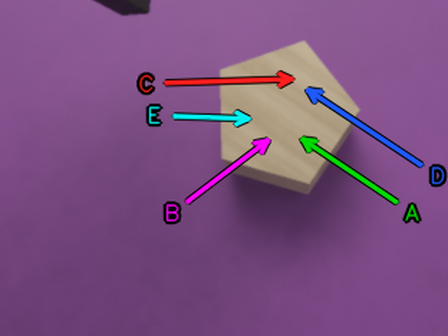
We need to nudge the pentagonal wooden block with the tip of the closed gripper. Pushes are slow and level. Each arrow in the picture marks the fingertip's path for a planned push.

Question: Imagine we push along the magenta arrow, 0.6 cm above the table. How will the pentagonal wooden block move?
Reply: It slides along with almost no turn.

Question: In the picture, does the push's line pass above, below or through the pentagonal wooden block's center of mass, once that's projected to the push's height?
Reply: Through it

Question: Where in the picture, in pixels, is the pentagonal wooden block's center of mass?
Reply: [283, 121]

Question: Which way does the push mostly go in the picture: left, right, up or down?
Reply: right

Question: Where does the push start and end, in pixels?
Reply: From [187, 201] to [267, 140]
